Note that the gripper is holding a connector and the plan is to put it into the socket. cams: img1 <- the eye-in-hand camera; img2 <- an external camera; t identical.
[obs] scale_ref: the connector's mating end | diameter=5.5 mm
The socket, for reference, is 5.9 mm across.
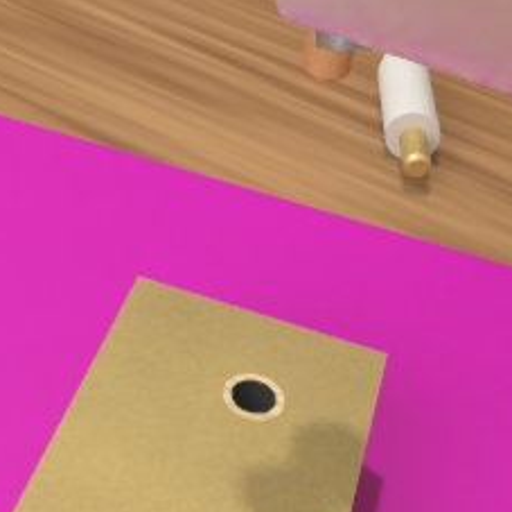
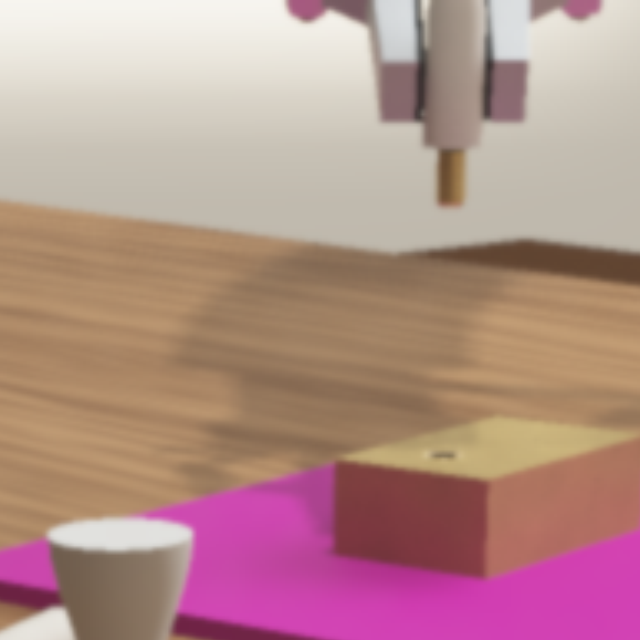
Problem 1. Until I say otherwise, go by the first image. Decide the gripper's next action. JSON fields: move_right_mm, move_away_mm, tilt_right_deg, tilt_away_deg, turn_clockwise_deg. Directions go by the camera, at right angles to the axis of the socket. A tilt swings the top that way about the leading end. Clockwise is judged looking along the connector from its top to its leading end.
{"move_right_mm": 0.1, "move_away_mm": -0.1, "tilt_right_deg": 0, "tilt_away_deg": 0, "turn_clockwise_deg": 0}
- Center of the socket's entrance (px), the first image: [253, 396]
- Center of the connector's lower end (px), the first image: [324, 73]
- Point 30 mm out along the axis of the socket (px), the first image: [297, 199]
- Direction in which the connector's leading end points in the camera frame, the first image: [-0.16, 0.91, 0.38]
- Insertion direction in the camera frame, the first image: [-0.17, 0.91, 0.38]
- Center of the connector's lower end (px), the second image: [450, 206]
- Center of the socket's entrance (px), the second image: [443, 454]
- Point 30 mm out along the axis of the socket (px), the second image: [447, 298]
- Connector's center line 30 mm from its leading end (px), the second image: [455, 40]
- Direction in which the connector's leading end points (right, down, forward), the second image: [0.01, 0.93, 0.36]
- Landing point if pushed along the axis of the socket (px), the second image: [443, 455]
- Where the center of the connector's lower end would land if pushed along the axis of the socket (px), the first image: [253, 396]
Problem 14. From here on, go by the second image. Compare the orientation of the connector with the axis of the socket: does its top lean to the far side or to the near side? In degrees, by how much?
0°
